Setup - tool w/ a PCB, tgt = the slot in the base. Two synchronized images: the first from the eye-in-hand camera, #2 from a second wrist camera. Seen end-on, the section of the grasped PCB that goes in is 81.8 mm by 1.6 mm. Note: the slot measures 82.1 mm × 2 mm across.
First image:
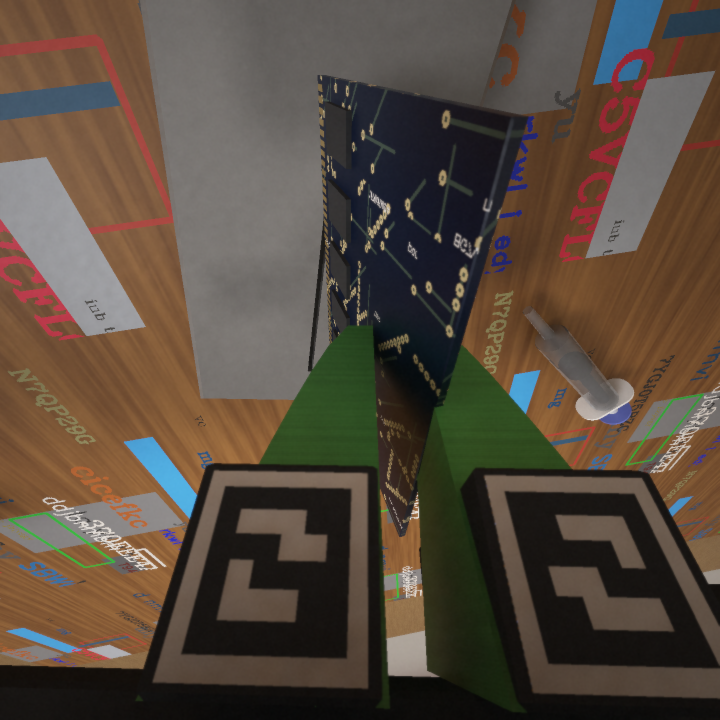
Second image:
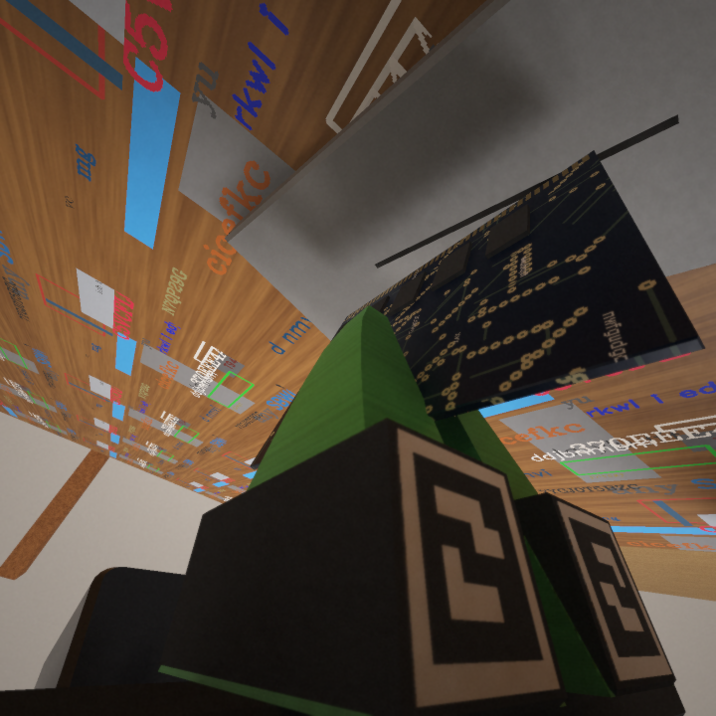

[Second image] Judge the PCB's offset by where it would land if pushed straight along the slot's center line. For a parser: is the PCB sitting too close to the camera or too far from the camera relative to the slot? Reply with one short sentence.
It is too far from the camera.
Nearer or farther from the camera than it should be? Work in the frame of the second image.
farther
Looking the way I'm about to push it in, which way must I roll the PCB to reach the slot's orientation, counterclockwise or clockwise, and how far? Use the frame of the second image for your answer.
Clockwise, 9°.
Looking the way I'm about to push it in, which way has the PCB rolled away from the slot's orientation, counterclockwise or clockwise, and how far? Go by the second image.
Counterclockwise, 9°.
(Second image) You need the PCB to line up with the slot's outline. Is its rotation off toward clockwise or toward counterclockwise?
It's off toward counterclockwise.
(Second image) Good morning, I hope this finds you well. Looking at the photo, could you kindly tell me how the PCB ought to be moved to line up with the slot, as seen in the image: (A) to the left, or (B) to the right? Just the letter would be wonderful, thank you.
B
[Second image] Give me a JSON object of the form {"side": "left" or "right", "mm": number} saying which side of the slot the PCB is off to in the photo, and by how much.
{"side": "left", "mm": 11.7}
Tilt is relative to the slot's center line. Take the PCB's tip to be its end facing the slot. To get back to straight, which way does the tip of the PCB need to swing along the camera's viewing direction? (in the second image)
Toward the camera
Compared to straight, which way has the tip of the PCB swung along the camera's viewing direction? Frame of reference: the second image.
Away from the camera
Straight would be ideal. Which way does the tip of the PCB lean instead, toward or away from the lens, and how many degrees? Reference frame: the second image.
Away from the lens, 10°
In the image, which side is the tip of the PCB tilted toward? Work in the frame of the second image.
Right
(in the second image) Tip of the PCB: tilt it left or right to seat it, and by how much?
Left by 4°
